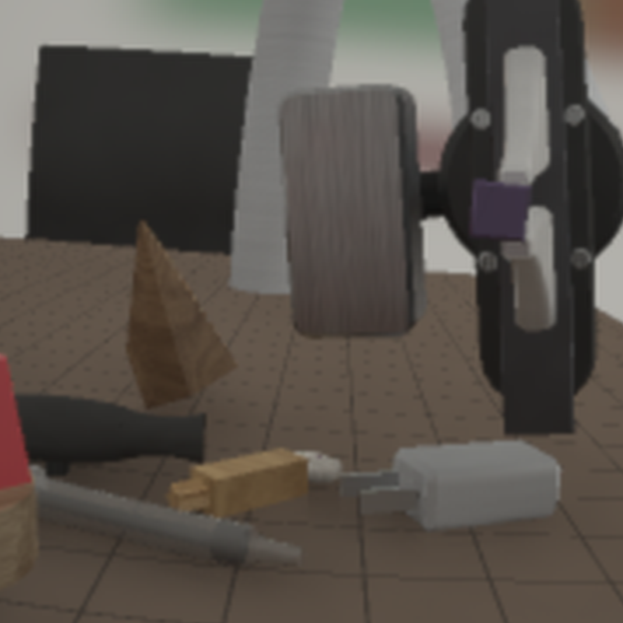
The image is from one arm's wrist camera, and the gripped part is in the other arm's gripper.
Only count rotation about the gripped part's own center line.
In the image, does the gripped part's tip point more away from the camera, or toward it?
Toward
